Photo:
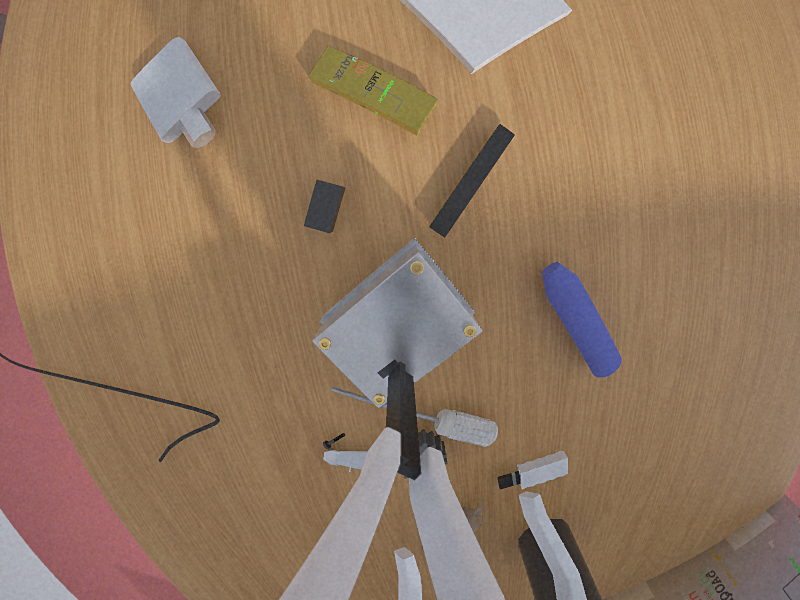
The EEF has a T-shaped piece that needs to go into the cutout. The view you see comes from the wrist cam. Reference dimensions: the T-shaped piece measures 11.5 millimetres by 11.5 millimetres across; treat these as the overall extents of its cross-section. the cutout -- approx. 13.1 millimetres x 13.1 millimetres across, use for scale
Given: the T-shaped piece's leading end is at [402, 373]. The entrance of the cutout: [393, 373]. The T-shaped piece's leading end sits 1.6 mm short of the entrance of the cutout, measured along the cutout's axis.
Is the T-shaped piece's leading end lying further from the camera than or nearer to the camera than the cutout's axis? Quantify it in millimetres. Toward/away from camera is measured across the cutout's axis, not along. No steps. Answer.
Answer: 1 mm nearer
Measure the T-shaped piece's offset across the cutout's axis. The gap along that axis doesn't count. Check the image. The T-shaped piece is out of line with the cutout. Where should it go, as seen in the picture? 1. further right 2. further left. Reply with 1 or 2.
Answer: 2
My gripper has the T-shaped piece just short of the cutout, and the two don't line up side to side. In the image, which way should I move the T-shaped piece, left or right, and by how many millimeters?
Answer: Left, 5 mm
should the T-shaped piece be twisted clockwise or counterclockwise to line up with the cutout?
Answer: clockwise
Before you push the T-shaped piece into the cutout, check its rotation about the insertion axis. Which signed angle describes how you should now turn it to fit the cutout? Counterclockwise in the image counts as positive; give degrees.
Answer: -16°
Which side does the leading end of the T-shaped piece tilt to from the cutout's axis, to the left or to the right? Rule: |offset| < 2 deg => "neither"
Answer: neither
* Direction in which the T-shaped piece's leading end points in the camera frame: [-0.01, -0.26, 0.96]
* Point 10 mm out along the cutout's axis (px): [393, 382]
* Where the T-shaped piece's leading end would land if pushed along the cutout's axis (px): [402, 372]
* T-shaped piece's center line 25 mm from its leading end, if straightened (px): [403, 396]
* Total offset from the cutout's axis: 5 mm
